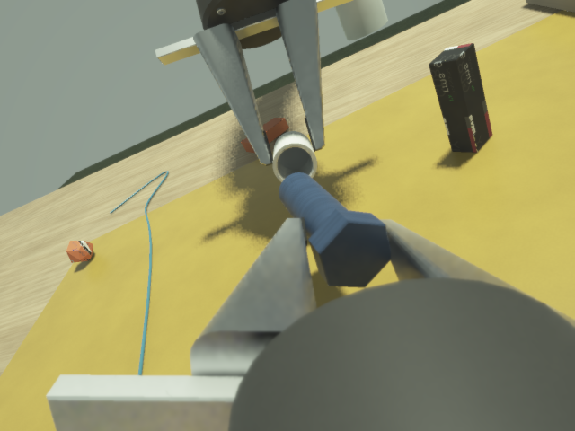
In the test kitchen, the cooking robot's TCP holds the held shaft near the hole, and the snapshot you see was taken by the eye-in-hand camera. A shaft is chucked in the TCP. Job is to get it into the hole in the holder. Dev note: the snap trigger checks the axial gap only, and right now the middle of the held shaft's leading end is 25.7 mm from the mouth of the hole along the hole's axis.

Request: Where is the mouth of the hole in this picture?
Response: (294, 165)
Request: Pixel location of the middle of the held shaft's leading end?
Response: (296, 189)
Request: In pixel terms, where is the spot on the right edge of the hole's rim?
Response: (312, 162)
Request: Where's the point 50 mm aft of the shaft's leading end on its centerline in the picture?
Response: (333, 230)
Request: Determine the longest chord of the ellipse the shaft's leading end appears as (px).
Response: 30 px
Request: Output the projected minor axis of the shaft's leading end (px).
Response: 27 px
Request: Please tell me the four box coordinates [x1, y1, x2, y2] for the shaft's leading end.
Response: [281, 175, 310, 204]
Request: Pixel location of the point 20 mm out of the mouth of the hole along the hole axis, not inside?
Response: (296, 175)
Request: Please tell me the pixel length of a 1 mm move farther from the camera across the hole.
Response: 1.7
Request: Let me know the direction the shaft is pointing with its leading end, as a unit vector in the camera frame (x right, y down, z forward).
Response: [-0.27, -0.38, 0.89]
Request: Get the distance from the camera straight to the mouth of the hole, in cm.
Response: 22.1 cm
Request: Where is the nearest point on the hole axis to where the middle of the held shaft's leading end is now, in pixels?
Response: (296, 178)
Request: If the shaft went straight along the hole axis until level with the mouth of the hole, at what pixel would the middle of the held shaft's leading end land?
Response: (294, 175)
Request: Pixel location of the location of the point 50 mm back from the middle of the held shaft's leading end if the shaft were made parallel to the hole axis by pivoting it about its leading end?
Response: (301, 230)
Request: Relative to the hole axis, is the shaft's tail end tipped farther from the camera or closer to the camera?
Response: Farther
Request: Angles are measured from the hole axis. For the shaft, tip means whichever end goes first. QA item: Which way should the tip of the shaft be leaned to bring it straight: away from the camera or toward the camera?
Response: The tip should be leaned 3° away from the camera.
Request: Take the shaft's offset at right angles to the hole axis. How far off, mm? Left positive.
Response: 1 mm
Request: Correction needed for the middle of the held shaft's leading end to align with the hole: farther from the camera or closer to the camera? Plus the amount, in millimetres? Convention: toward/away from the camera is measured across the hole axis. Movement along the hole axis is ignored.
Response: Closer, 6 mm
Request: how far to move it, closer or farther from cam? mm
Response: closer, 6 mm
